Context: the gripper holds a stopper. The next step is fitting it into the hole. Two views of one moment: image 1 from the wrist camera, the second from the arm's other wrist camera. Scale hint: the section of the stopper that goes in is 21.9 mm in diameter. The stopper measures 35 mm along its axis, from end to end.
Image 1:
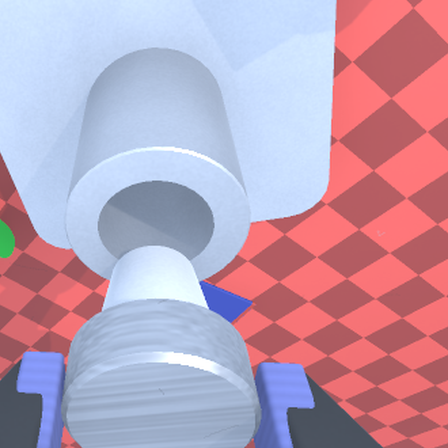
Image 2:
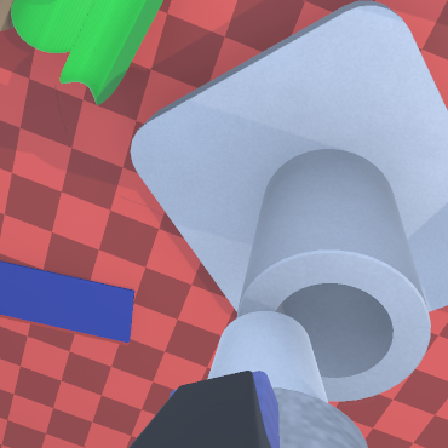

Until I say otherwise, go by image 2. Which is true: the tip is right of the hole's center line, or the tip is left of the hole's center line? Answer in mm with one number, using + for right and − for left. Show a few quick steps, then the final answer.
Tip at (264, 347), hole at (331, 332)
Gap along the axis ≈ 1.0 mm
Pushed straight in, it lands at (265, 344)
Its miss has a component of 65.5 px left
Scale that way ≈ 5.32 px/mm
Offset = 65.5 / 5.32 = 12.3 mm
Answer: -12.3
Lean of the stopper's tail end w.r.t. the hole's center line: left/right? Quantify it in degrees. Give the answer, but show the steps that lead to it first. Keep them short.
Tip at (264, 347)
10 mm back along its center line: (264, 391)
If it were straight, that would be at (258, 392)
The difference has a component of 5.8 px right
At about 5.86 px/mm, that's 5.8 / 5.86 = 1.0 mm
Its tail end leans asin(1.0 / 10) = 6° that way, so its tip points left
Answer: 6 deg right
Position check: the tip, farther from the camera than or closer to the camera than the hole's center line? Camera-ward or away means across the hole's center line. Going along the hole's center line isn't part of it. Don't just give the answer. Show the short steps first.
Image 2: tip at (264, 347), hole at (331, 332)
Image 1: tip at (153, 278), hole at (155, 228)
Let g be the gap along the axis, d the offset away from image 2's camera, and s the offset to the right in image 2
s ≈ -12.3 mm
In image 2 it looks 2.9 mm out along the axis: 0.68 g + 0.73 d + 0.07 s = 2.9
In image 1 it looks -0.6 mm across the axis (right is positive): 0.93 d + 0.37 s = -0.6
Solving: g = 1.0 mm, d = 4.2 mm
Answer: farther
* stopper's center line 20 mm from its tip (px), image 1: (155, 350)
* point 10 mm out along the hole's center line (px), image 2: (332, 376)
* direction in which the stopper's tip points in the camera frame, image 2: [0.00, -0.37, 0.93]
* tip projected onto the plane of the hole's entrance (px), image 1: (153, 275)
